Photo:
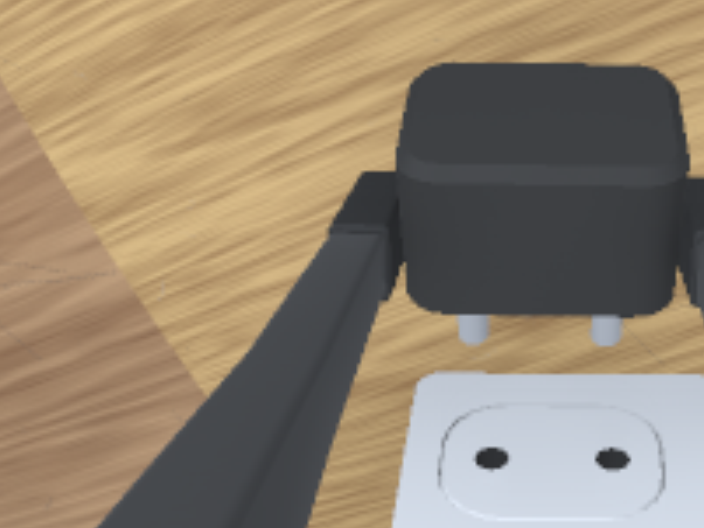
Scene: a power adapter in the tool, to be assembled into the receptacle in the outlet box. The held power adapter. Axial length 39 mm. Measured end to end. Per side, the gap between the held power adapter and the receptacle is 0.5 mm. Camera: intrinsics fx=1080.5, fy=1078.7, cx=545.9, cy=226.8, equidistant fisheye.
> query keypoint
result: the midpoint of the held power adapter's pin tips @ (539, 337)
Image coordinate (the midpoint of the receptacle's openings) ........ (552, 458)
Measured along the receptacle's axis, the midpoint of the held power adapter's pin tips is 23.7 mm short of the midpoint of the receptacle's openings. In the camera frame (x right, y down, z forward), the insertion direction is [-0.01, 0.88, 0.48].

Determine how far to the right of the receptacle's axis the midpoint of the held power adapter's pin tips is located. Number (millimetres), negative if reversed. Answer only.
-2
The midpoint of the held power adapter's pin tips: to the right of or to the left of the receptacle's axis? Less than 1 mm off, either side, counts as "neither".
left
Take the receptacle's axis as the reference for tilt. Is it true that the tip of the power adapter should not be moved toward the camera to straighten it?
No
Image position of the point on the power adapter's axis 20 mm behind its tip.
(541, 230)
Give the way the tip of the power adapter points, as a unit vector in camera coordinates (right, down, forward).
[-0.01, 0.77, 0.63]
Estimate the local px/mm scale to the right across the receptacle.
6.4
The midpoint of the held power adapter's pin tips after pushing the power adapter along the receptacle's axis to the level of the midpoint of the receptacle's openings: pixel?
(539, 461)
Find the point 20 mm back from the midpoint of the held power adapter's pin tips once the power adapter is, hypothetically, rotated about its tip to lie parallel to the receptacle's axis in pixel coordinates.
(540, 214)
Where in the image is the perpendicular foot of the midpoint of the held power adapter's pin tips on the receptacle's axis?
(553, 334)
